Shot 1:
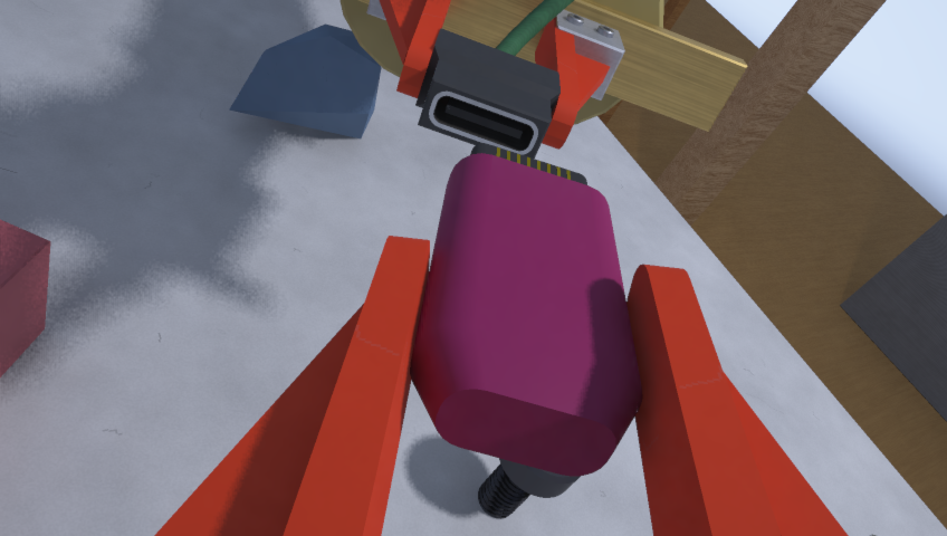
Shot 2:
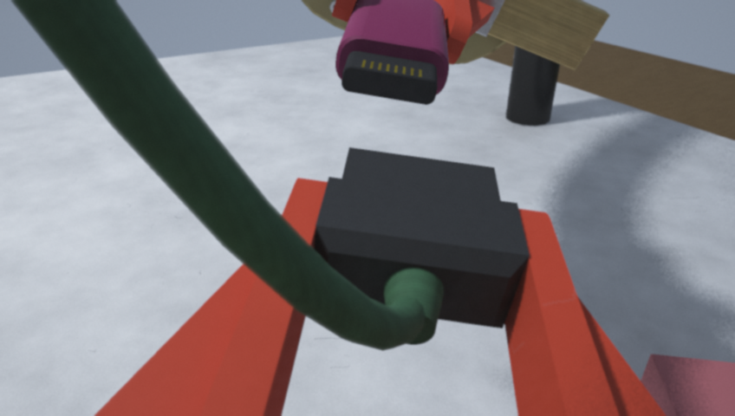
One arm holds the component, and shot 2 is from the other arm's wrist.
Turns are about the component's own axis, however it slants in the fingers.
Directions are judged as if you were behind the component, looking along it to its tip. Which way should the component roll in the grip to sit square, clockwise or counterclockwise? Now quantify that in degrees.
12° counterclockwise
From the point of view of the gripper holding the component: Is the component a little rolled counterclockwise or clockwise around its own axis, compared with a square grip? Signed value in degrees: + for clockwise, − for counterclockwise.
12
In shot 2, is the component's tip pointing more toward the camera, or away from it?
toward
